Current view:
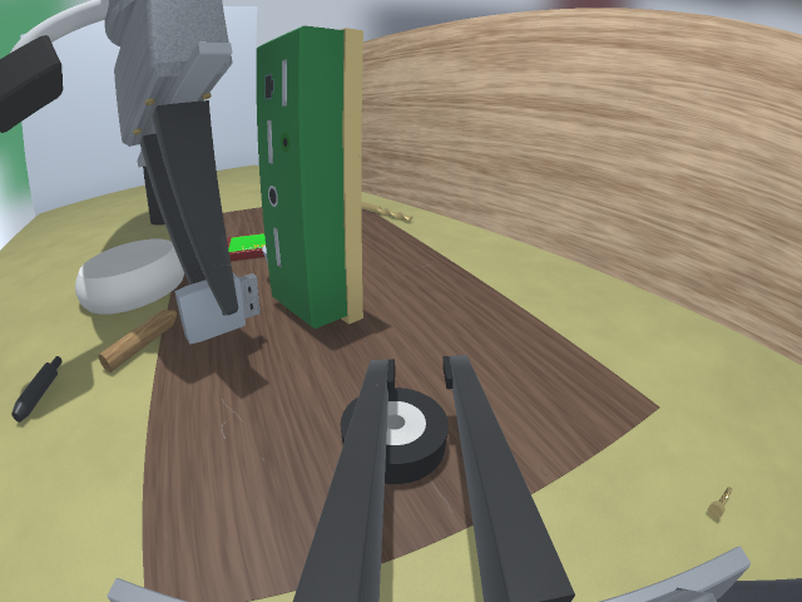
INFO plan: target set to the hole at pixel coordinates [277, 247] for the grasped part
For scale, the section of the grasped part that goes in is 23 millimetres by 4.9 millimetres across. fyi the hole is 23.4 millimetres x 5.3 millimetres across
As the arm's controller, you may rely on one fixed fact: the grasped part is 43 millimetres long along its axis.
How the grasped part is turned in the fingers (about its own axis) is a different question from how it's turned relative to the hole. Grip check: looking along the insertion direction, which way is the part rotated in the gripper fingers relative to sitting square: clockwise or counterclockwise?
Clockwise

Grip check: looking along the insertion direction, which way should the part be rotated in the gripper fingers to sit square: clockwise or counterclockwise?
Counterclockwise

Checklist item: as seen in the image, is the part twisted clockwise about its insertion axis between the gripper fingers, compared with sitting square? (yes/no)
Yes

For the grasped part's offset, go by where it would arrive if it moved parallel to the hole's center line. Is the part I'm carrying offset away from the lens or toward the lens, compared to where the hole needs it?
It's offset toward the lens.

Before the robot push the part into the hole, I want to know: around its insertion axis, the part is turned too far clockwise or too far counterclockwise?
Too far clockwise

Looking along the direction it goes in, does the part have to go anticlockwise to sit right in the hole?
Yes

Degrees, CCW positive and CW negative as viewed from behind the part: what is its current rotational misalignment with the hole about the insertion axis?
-6°

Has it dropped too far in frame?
Yes

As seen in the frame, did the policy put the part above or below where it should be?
Below
